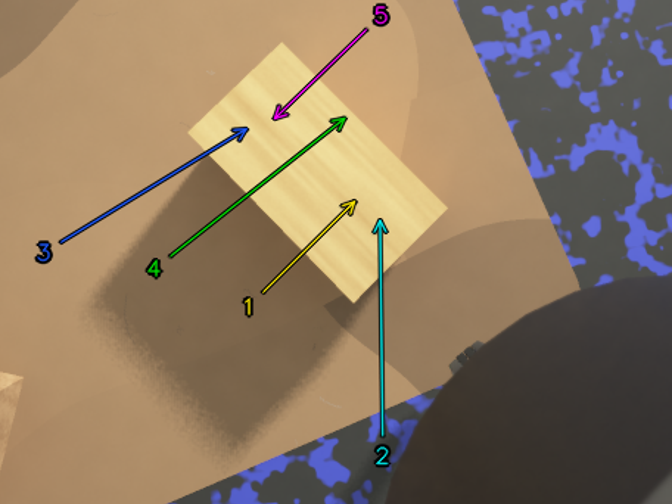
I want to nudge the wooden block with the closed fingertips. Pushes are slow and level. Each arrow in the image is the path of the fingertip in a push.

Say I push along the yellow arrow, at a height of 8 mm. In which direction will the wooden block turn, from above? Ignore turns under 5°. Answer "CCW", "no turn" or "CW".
CCW
